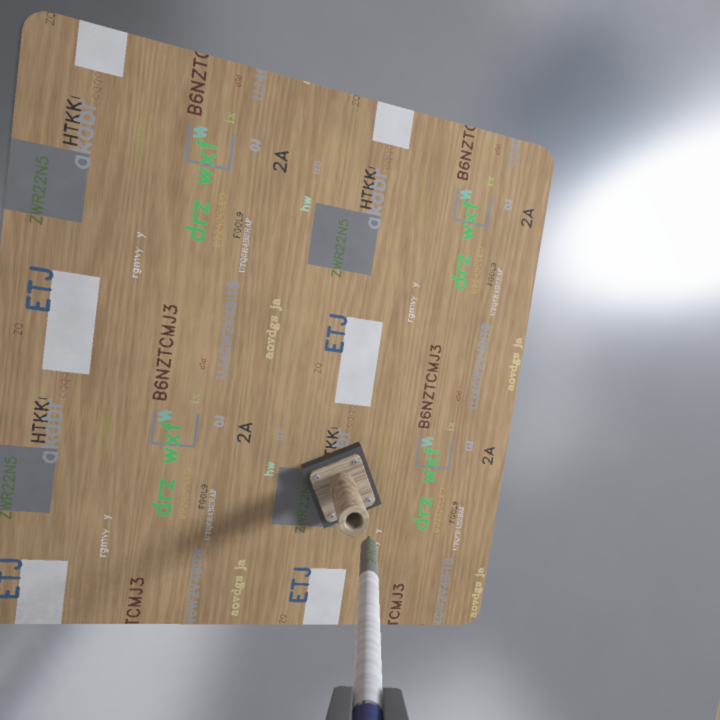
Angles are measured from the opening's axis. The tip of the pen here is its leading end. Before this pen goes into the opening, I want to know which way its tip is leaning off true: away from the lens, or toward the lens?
Away from the lens

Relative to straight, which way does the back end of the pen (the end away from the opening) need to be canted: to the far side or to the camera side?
Far side

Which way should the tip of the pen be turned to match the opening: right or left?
Left

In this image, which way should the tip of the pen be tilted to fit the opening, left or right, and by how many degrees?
Left, 10 degrees

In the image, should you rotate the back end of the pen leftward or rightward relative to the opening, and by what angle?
Rightward, 10°

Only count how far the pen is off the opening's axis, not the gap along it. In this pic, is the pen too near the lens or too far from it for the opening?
Too far

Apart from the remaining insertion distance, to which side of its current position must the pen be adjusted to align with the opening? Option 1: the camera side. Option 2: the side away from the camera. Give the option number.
1

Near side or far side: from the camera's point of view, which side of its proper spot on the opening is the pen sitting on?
Far side

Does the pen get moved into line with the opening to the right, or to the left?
left

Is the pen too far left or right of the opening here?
right

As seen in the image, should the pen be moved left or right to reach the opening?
Left
